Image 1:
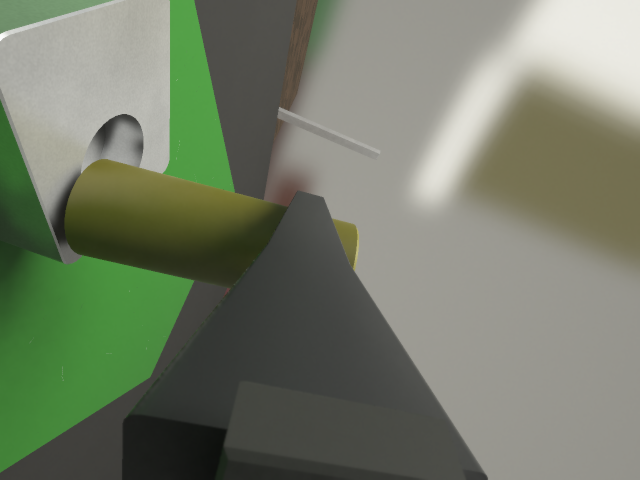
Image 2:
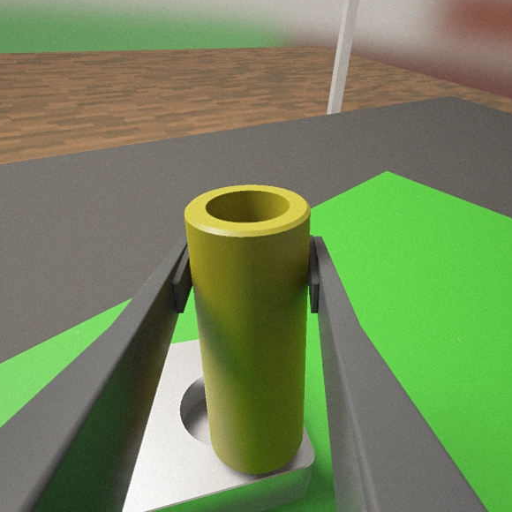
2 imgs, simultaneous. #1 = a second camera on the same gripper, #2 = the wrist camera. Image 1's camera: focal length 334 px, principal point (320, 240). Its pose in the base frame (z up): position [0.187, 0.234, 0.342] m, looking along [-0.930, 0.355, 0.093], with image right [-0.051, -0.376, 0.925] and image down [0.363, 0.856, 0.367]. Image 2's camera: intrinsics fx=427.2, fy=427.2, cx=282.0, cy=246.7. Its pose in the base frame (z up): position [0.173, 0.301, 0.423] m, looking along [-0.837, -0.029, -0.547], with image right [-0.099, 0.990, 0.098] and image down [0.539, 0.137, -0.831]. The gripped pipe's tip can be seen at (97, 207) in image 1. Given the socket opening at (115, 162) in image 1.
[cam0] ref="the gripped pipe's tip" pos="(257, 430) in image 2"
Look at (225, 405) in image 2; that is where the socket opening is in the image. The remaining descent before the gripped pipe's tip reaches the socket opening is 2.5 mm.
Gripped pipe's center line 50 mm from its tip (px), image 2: (252, 326)
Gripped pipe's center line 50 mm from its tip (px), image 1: (237, 241)
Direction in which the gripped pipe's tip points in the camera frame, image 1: [-0.96, -0.24, -0.13]
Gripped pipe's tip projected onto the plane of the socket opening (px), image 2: (256, 434)
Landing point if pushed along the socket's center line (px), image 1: (90, 204)
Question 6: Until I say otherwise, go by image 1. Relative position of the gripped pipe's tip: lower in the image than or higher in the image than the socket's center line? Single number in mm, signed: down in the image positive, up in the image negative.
17.7
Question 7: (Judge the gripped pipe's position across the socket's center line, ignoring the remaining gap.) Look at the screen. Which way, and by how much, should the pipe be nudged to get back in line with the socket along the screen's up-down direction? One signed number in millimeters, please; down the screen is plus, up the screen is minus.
-17.7 mm
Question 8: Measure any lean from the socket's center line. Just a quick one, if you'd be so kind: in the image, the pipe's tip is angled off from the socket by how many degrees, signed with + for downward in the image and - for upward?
+8°
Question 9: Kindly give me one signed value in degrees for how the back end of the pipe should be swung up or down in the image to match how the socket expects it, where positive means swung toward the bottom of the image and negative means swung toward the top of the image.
+8°
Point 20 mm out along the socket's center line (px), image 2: (226, 372)
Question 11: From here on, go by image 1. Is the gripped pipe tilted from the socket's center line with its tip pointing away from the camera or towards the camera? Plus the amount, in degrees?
Towards, 2°
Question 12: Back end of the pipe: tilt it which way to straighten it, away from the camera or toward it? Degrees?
Toward the camera, 2°
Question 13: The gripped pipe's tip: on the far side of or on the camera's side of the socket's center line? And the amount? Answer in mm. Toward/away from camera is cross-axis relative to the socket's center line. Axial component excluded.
Camera's side, 3.5 mm
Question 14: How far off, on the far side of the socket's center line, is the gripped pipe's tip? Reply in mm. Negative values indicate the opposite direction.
-3.5
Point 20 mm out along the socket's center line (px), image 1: (168, 182)
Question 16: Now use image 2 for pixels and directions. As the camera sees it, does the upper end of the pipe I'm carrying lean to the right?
No
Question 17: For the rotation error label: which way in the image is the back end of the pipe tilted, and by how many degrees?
Left, 6°
